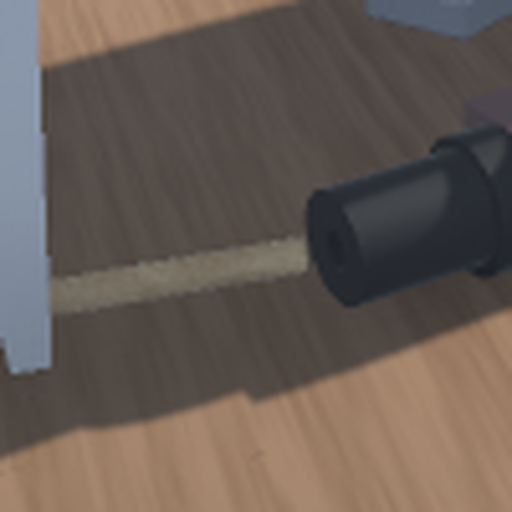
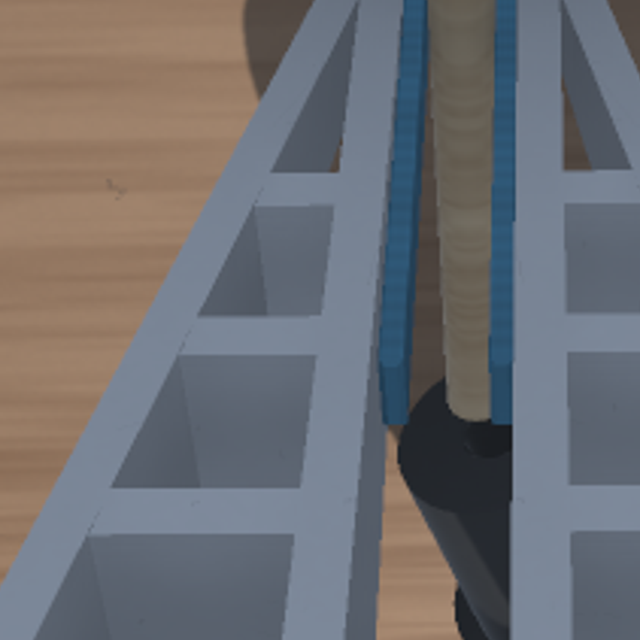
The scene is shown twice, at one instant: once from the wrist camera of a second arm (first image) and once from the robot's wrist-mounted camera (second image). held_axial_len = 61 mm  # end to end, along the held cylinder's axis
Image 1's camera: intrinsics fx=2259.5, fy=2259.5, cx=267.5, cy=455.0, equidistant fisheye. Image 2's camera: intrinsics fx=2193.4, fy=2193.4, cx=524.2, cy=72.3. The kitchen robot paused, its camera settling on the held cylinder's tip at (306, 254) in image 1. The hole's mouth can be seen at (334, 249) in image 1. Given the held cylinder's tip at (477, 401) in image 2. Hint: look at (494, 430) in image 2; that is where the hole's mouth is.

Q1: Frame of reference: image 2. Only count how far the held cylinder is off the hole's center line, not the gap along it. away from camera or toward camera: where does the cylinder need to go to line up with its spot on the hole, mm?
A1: away from camera, 1 mm

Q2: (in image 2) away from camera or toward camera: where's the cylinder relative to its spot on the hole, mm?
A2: toward camera, 1 mm
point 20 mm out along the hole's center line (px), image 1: (206, 290)
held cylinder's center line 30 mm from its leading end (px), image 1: (92, 291)
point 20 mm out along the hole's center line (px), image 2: (416, 267)
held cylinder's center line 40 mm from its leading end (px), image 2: (462, 18)
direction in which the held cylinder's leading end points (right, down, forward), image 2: [0.01, 0.77, 0.63]
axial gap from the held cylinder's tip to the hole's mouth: 4 mm
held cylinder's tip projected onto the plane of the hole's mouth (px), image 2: (493, 436)
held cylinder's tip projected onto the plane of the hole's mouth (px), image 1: (334, 244)
